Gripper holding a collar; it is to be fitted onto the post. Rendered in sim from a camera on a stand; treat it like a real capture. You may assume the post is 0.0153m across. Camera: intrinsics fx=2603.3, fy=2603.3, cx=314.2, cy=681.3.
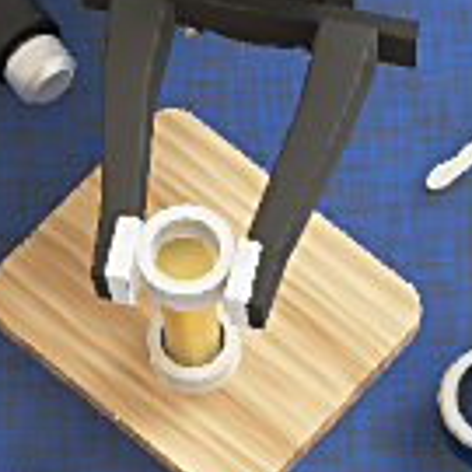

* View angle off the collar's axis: 27°
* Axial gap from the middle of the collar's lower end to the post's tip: 0.2 mm
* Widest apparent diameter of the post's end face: 58 px
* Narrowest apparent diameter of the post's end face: 52 px
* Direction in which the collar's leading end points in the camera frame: [0.01, 0.30, 0.95]
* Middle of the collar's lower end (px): (187, 267)
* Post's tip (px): (184, 264)
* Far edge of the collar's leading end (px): (182, 223)
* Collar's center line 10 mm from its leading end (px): (185, 249)
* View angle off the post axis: 27°
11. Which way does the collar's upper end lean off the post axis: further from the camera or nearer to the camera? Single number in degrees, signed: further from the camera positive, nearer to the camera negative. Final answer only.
0
